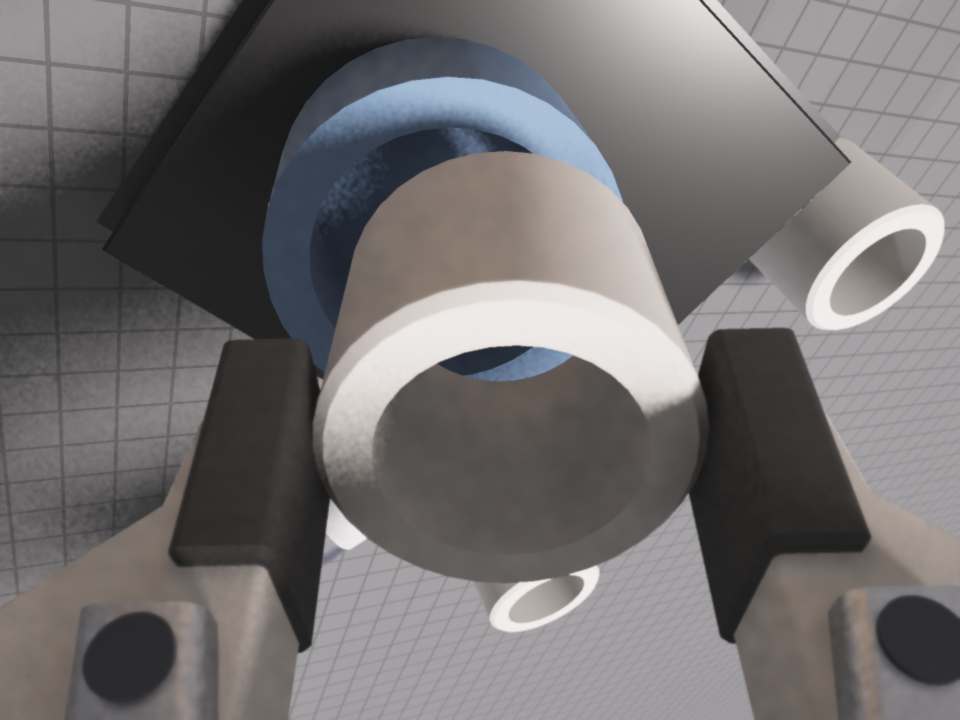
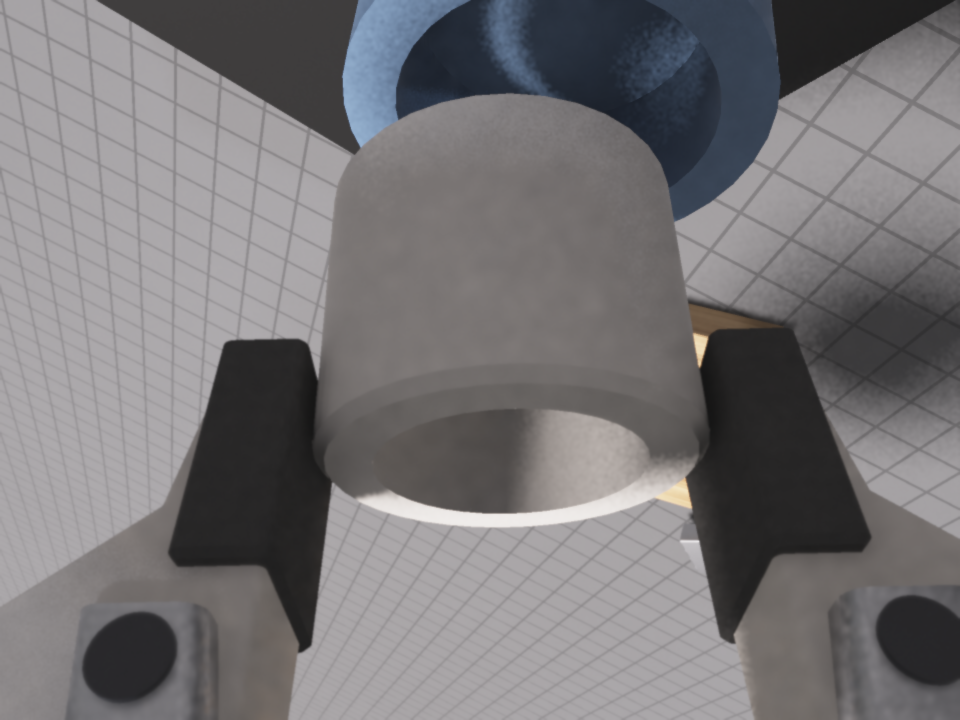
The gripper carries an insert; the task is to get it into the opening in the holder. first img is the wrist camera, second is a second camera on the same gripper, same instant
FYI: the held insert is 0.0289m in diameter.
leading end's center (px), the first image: [500, 296]
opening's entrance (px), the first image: [449, 263]
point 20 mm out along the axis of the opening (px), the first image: [468, 366]
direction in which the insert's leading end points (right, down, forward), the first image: [-0.01, -0.58, 0.82]
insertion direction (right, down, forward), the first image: [-0.11, -0.54, 0.83]
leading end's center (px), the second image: [501, 221]
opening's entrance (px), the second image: [555, 120]
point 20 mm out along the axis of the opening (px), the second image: [544, 307]
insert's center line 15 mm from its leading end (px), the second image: [507, 371]
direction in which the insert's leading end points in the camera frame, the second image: [-0.02, -0.87, 0.49]
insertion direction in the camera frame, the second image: [0.08, -0.89, 0.46]
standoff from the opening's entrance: 11 mm
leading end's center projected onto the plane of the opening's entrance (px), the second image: [509, 129]
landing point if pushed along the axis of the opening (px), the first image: [487, 248]
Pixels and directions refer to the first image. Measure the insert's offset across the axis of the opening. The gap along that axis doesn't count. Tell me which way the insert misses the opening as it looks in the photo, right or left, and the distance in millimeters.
Right, 4 millimeters
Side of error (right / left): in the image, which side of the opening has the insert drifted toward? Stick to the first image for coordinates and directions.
Right
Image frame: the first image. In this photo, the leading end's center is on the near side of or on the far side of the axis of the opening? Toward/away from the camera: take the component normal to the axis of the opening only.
near side
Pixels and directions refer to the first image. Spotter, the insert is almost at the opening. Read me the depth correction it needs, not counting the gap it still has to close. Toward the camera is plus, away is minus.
-1 mm
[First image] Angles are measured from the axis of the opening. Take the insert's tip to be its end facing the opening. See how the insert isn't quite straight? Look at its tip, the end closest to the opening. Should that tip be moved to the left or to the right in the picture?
Left
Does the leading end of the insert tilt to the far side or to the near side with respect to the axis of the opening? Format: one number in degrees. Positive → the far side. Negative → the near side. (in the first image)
-1
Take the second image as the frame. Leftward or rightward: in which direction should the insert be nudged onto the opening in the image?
Rightward
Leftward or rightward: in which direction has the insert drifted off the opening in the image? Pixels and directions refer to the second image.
Leftward
